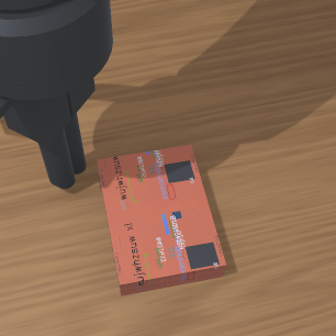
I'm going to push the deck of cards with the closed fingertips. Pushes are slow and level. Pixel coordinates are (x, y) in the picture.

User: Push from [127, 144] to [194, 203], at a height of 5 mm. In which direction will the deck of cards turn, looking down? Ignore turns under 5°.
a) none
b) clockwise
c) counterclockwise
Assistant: b
